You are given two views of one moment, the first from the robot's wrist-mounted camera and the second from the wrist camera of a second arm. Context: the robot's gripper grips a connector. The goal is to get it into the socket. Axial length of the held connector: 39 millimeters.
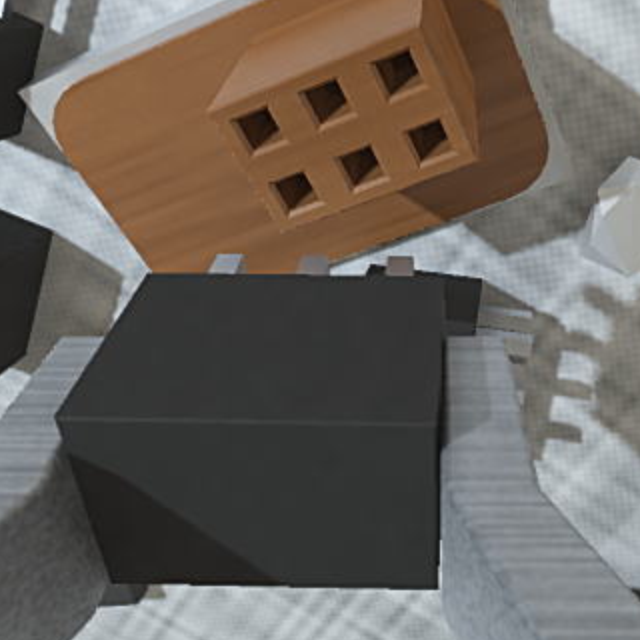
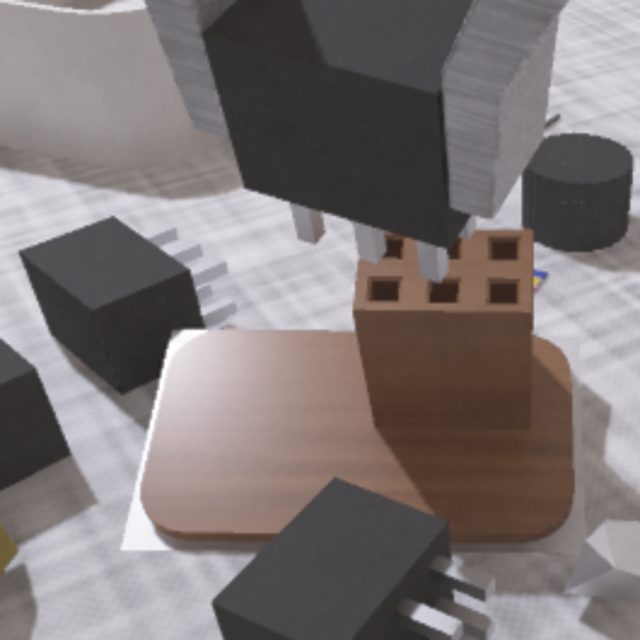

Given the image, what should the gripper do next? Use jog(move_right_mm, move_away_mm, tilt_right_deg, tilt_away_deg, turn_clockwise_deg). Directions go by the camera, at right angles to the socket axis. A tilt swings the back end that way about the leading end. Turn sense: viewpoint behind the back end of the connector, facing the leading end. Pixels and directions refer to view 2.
jog(10.1, 12.6, 0, -2, -22)
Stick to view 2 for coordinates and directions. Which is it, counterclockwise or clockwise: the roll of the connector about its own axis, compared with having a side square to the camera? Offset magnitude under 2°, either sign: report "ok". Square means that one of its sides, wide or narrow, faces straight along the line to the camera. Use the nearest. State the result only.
Clockwise
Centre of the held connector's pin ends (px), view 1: [320, 301]
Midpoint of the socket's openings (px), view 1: [345, 137]
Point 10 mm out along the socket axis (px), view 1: [338, 166]
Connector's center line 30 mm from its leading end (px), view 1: [277, 449]
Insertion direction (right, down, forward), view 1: [0.00, -0.55, 0.83]
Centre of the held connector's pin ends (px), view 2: [388, 233]
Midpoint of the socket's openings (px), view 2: [445, 268]
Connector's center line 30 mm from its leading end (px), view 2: [366, 75]
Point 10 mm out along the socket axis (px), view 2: [442, 230]
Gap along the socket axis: 0.0217 m
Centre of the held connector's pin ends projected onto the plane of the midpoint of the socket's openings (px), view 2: [399, 318]
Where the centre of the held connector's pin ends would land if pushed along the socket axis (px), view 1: [337, 225]
